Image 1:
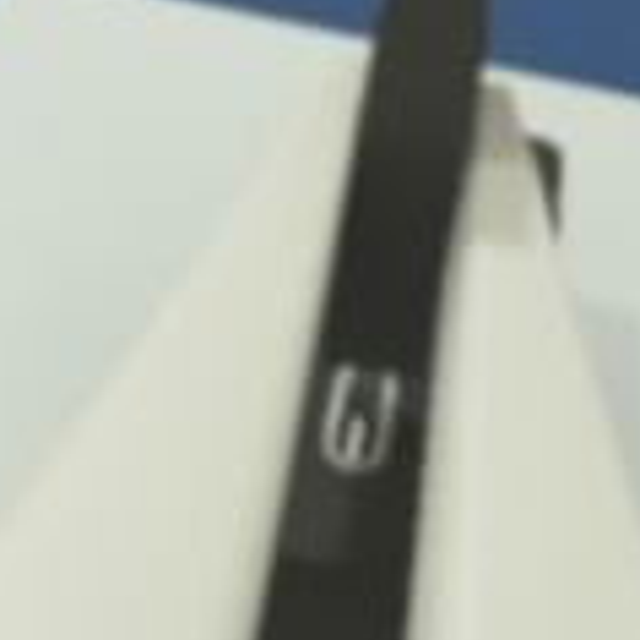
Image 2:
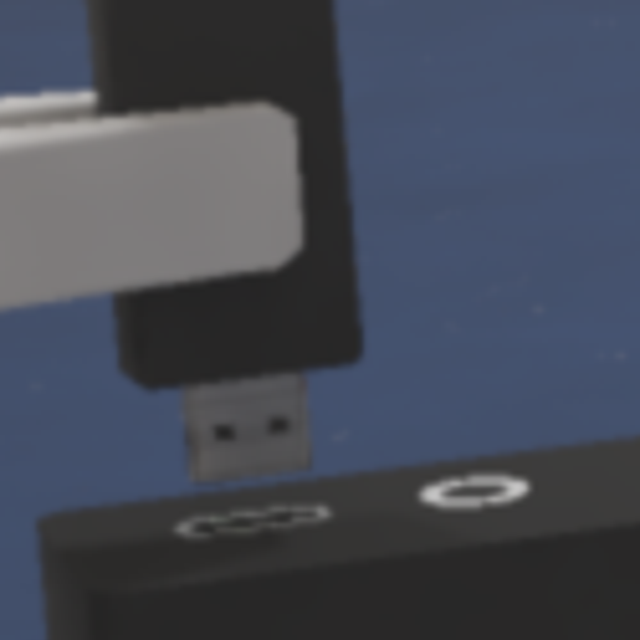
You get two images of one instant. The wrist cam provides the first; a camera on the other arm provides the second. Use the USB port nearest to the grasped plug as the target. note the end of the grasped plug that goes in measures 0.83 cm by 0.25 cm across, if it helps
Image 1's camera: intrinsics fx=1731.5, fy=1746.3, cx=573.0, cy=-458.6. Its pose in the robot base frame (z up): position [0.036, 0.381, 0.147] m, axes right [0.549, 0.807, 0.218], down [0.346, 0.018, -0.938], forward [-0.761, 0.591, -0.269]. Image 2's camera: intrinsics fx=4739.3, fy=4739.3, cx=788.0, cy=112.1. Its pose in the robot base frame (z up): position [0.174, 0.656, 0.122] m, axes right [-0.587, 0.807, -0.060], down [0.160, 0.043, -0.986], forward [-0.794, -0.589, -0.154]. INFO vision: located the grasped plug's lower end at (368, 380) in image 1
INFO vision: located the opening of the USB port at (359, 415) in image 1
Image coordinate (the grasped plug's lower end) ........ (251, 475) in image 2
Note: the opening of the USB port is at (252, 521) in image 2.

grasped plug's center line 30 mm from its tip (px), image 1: (432, 22)
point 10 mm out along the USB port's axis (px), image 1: (385, 303)
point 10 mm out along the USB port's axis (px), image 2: (241, 372)
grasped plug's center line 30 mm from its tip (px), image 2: (211, 21)
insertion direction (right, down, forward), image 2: [0.06, 0.99, 0.15]
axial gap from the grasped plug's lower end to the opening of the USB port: 3.1 mm
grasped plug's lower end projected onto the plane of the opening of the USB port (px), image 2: (255, 521)
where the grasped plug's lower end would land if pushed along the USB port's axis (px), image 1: (360, 414)
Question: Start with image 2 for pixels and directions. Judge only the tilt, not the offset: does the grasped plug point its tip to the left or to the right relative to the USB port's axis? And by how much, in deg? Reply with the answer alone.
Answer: right, 0.4°
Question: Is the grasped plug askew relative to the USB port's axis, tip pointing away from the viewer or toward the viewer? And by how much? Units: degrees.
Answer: toward, 2.2°
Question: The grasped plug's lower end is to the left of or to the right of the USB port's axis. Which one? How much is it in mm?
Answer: right, 0.1 mm
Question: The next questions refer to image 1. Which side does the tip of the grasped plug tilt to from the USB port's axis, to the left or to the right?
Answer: right
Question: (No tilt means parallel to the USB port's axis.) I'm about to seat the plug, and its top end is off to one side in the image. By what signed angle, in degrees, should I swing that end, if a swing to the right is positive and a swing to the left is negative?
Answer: 2.2°
